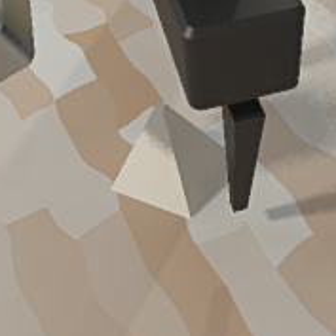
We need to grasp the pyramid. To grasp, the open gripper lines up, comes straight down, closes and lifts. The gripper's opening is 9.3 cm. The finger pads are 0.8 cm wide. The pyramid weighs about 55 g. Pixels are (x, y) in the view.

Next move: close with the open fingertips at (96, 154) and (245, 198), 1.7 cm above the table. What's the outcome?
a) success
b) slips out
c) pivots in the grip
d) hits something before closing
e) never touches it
a
